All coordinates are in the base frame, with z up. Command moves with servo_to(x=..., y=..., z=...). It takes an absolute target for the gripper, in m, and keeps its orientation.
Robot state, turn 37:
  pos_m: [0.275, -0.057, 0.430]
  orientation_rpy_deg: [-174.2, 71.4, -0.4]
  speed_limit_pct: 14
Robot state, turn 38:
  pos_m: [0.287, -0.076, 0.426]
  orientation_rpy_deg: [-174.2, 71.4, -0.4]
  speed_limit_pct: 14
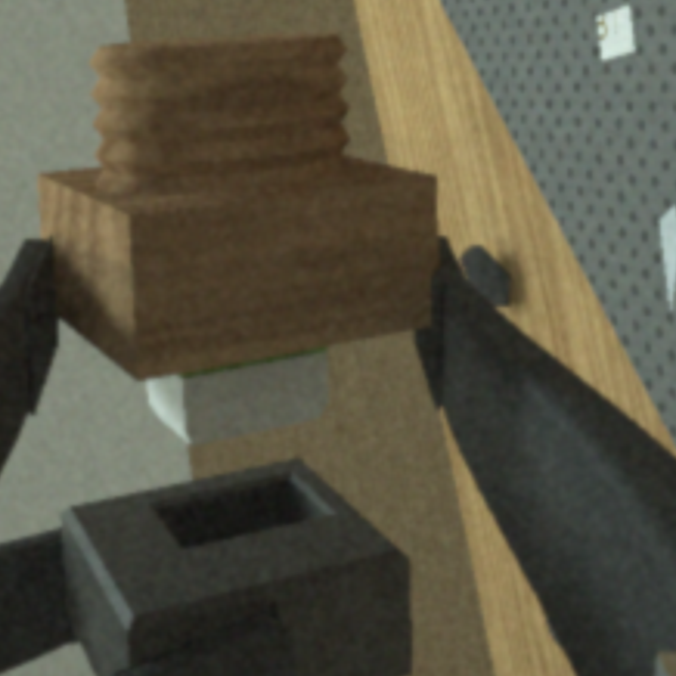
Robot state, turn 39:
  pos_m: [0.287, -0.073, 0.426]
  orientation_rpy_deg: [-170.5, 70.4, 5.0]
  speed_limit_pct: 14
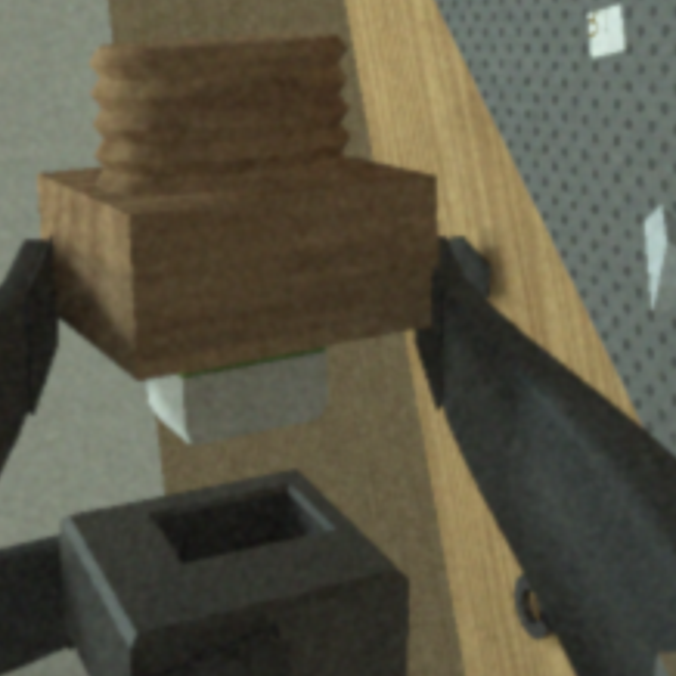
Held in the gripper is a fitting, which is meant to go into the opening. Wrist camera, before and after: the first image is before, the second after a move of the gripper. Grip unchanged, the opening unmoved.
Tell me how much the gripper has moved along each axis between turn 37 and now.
[0.012, -0.016, -0.004]
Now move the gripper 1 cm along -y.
servo_to(x=0.287, y=-0.083, z=0.426)
